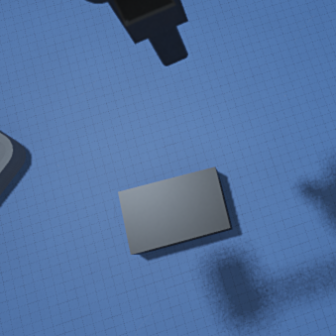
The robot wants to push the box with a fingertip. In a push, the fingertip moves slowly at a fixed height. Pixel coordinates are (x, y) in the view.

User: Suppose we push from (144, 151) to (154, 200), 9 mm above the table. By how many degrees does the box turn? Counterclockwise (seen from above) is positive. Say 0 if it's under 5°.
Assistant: 16
